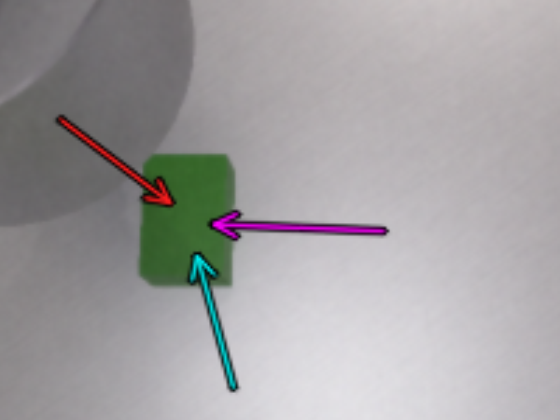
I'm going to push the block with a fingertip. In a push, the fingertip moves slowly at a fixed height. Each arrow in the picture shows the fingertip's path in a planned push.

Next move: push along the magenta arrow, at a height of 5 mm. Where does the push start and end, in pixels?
From (383, 231) to (214, 224)

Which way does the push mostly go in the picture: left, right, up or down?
left

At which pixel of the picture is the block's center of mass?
(188, 221)

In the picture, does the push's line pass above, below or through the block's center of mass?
Through it

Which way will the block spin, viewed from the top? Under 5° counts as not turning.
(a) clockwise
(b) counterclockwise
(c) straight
c
